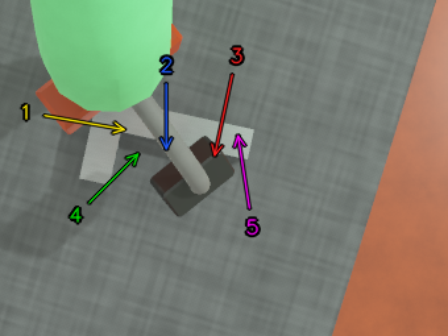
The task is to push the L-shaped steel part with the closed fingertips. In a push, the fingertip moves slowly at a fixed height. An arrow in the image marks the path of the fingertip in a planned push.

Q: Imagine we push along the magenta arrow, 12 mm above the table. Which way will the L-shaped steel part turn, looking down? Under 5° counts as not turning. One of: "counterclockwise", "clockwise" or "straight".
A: counterclockwise
